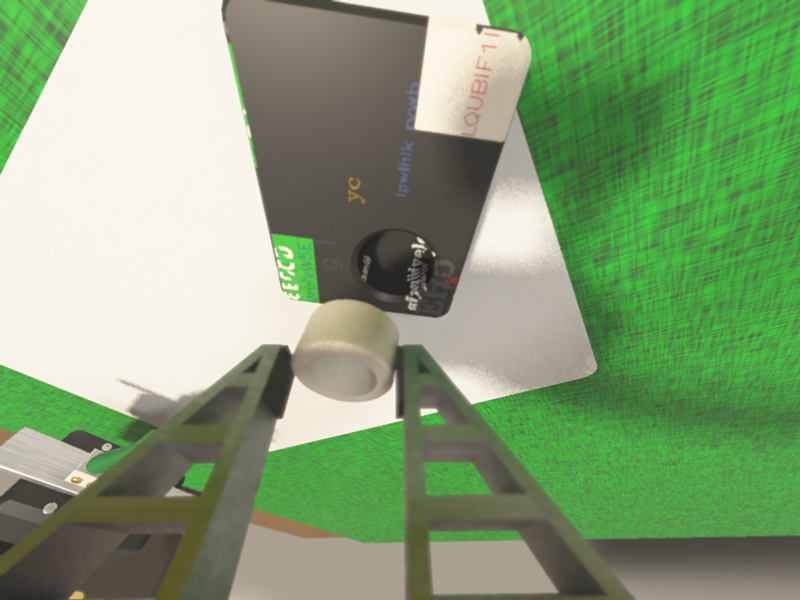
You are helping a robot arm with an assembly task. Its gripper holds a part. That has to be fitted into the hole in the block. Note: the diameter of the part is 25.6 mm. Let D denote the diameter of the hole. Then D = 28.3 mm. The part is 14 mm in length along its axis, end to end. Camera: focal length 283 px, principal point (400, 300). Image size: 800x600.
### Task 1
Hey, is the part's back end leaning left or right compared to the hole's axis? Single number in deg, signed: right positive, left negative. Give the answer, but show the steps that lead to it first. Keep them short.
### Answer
Leading end at (354, 333)
10 mm back along its center line: (345, 363)
If it were straight, that would be at (347, 363)
The difference has a component of 1.6 px left
At about 3.95 px/mm, that's 1.6 / 3.95 = 0.4 mm
Its back end leans asin(0.4 / 10) = 2° that way, so its leading end points right
Final answer: -2

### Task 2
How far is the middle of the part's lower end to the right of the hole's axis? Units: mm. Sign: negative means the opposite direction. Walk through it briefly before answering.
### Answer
Leading end at (354, 333), hole at (395, 269)
Gap along the axis ≈ 30.4 mm
Pushed straight in, it lands at (369, 269)
Its miss has a component of 25.7 px left
Scale that way ≈ 2.79 px/mm
Offset = 25.7 / 2.79 = 9.2 mm
Final answer: -9.2
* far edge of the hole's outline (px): (389, 298)
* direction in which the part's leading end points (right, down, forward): [0.10, -0.66, 0.74]
